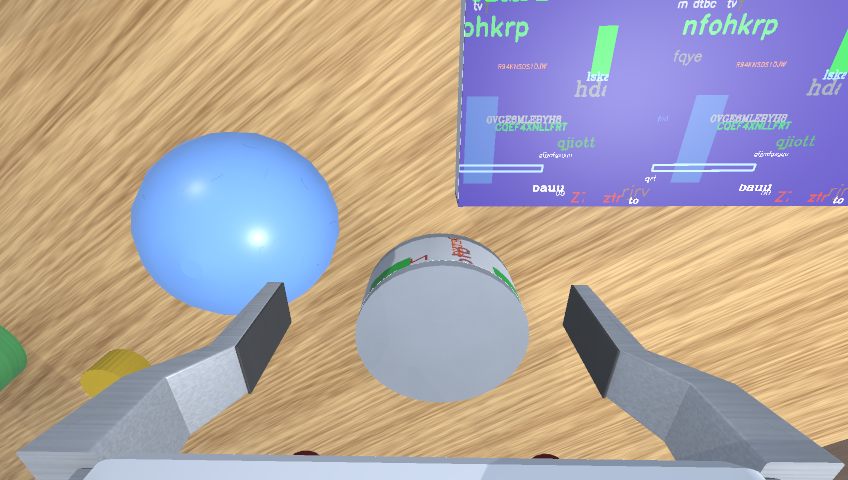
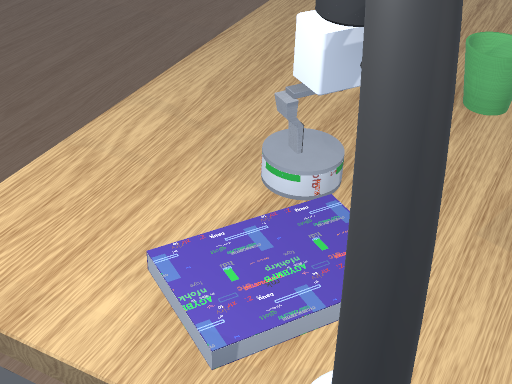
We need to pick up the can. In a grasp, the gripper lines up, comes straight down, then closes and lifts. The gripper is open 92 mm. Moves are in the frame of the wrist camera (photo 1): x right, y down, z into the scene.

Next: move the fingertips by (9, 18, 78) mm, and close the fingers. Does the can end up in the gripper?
Yes

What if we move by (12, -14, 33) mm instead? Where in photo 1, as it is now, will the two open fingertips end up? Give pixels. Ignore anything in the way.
(346, 255) and (562, 257)

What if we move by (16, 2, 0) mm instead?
(336, 308) and (615, 311)

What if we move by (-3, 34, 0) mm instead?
(279, 406) and (557, 410)

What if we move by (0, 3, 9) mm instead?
(297, 307) and (556, 309)
